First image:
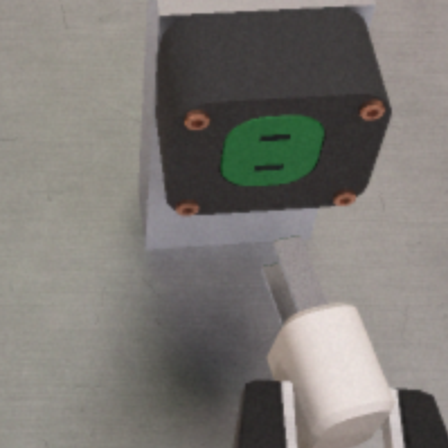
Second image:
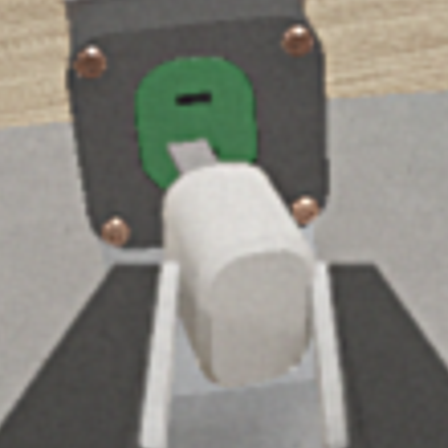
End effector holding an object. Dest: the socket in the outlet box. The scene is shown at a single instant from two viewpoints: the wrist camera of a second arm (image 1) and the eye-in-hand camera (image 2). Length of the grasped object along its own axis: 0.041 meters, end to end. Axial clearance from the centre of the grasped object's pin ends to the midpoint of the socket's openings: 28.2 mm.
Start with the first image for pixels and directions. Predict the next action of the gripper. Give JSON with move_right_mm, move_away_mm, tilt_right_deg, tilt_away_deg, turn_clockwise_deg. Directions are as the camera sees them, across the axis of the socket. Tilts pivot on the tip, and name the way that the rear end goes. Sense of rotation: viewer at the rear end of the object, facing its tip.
{"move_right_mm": 2.5, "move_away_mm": 4.3, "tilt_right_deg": -9, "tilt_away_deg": -6, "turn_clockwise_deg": -4}
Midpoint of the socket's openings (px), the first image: (271, 153)
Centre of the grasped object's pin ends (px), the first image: (280, 251)
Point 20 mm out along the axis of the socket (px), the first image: (286, 226)
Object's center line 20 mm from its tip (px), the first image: (312, 337)
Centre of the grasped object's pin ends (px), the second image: (187, 178)
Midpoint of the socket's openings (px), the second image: (196, 128)
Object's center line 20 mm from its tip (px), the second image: (218, 241)
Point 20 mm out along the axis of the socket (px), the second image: (204, 173)
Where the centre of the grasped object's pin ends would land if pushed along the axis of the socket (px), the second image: (178, 113)
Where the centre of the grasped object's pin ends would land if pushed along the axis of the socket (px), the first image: (259, 145)
